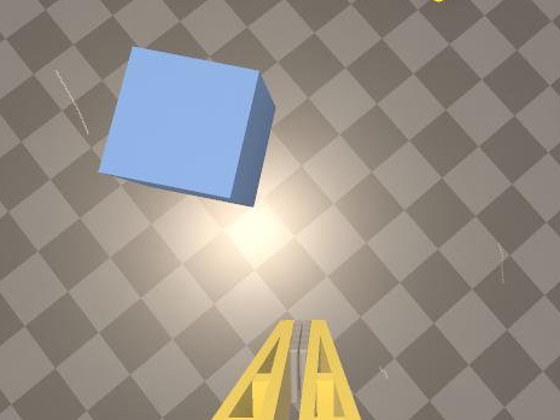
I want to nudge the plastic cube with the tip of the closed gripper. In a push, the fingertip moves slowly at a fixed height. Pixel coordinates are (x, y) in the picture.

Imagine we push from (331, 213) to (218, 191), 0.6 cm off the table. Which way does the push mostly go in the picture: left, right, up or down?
left

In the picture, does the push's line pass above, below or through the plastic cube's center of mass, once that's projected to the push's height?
Below it

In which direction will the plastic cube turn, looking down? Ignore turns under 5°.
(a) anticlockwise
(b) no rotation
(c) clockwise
c
